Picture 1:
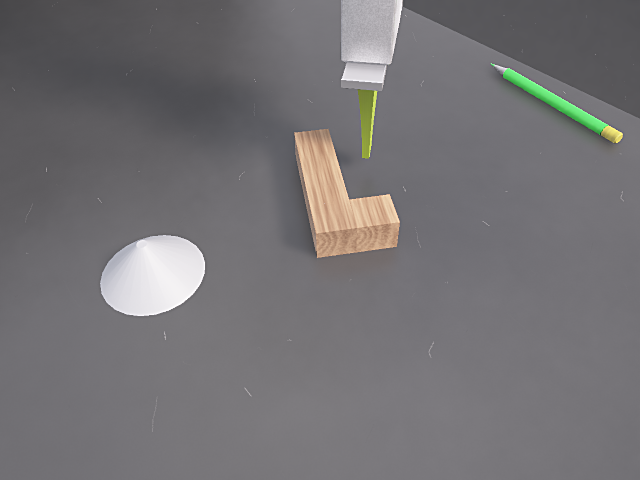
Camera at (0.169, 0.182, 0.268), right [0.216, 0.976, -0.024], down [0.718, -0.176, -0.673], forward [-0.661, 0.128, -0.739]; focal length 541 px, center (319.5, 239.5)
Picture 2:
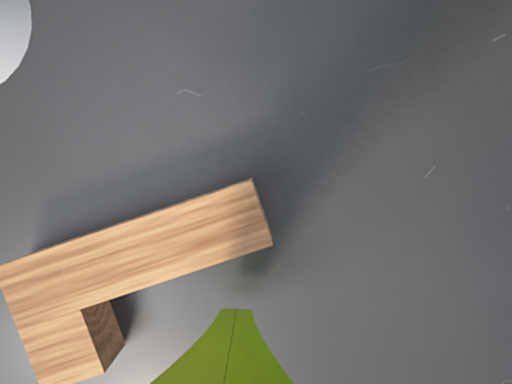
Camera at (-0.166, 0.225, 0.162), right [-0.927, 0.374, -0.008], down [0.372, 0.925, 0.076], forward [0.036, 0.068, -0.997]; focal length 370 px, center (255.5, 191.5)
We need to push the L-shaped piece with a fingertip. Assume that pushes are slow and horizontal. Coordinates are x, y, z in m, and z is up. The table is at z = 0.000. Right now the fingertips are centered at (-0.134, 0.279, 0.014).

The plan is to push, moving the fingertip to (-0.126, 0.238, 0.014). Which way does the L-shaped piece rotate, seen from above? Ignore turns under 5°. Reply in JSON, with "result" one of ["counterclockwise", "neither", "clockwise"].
{"result": "counterclockwise"}

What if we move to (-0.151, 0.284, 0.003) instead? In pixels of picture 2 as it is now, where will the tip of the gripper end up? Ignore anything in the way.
(277, 300)

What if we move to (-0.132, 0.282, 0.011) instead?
(234, 319)

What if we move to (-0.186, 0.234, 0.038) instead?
(324, 167)

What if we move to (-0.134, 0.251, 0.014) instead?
(210, 252)

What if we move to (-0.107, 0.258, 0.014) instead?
(156, 291)
